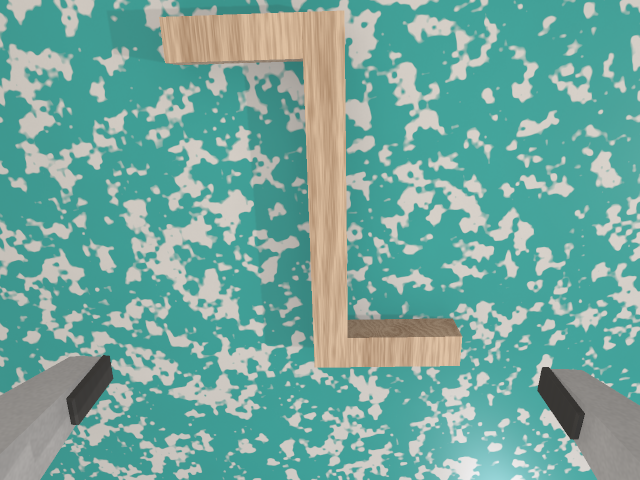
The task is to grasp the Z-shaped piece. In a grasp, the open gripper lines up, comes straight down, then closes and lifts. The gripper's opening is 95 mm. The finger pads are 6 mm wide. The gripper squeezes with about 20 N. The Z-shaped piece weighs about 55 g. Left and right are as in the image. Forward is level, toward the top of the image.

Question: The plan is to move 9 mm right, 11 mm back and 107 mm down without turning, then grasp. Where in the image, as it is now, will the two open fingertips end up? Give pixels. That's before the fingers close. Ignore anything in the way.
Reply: (244, 249) and (451, 254)

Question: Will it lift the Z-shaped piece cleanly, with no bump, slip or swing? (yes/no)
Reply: no

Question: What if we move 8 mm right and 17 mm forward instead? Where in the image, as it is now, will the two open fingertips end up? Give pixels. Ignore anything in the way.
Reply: (137, 298) and (590, 310)

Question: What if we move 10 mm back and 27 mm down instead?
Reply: (160, 339) and (492, 348)
